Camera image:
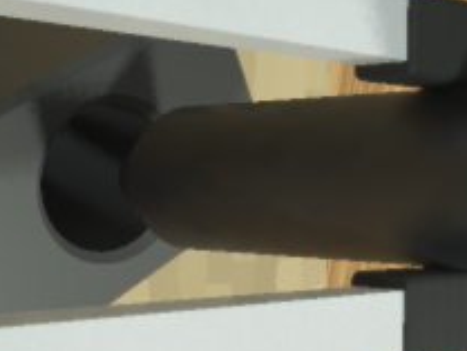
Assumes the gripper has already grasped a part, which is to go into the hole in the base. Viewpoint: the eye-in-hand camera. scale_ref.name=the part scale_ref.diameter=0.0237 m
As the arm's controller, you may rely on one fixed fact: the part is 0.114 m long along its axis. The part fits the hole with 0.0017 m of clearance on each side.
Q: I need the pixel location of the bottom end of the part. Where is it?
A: (142, 177)
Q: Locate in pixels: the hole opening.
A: (114, 179)
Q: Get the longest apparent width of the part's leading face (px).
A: 56 px
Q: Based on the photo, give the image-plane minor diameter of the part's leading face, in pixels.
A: 47 px
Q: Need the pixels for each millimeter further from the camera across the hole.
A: 4.7
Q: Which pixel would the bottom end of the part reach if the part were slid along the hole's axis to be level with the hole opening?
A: (114, 171)
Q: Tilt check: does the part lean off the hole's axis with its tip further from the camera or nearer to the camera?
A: further
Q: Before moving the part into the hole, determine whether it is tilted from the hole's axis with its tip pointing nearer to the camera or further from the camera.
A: further
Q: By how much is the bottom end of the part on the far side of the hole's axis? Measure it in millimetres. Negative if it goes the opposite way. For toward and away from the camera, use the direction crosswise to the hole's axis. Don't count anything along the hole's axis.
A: 0
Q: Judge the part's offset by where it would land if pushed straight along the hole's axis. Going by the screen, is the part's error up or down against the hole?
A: The error is up on the screen.
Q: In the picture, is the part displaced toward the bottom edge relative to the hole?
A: No
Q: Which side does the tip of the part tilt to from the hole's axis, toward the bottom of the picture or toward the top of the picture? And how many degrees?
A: down, 8 degrees
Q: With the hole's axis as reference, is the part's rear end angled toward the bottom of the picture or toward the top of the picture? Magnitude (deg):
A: up, 8 degrees
